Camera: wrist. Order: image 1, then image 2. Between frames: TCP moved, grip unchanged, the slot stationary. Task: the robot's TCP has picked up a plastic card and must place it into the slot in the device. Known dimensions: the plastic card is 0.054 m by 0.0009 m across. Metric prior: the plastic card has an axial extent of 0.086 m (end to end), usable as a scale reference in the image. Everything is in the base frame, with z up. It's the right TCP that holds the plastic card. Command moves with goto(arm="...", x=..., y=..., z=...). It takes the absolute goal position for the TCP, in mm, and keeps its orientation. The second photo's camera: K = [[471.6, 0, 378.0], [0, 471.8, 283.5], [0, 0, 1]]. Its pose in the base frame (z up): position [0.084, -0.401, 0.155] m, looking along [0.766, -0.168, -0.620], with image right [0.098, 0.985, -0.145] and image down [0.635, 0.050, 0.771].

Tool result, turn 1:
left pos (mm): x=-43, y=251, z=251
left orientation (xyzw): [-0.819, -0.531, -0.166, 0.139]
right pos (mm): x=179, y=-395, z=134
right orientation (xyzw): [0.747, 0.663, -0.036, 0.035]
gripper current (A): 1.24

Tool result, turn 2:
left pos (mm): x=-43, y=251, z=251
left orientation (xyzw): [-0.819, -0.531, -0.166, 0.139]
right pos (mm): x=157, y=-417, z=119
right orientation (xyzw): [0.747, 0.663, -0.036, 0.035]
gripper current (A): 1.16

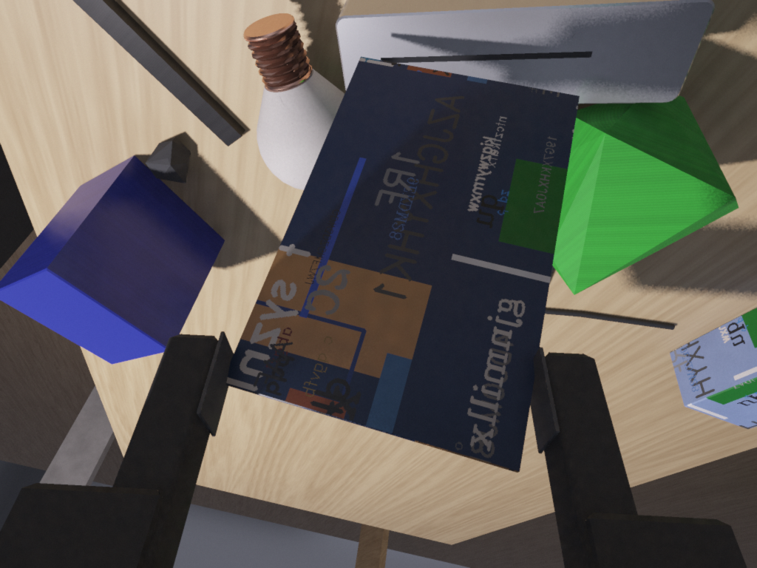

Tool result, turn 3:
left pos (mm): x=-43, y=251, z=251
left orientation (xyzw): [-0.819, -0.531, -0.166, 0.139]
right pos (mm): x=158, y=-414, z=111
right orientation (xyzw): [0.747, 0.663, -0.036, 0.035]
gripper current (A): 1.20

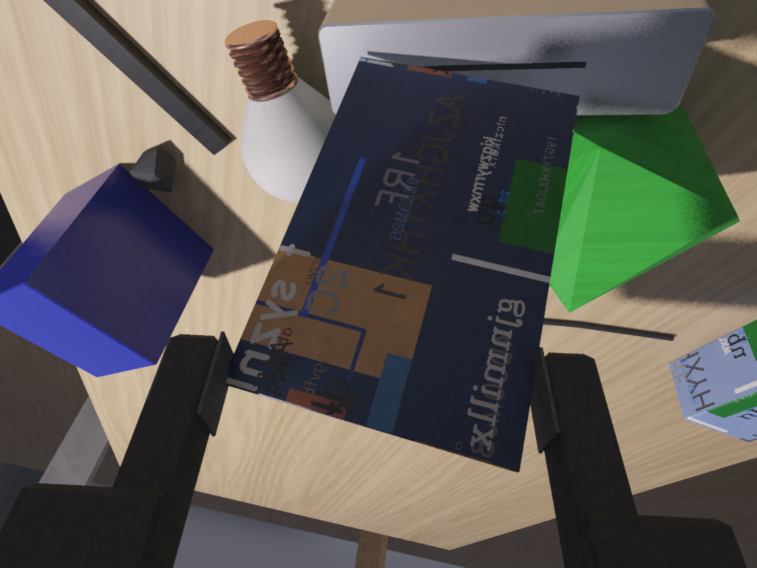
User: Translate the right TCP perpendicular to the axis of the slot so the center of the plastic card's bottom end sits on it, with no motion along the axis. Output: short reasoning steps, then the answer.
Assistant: Now at x=158, y=-414, z=111
Move by x=1, y=1, z=0
x: 158 + 1 = 159
y: -414 + 1 = -413
z: 111 + 0 = 111
=> goto(arm="right", x=159, y=-413, z=111)
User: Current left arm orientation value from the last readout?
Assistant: [-0.819, -0.531, -0.166, 0.139]
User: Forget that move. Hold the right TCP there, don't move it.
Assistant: goto(arm="right", x=158, y=-414, z=111)
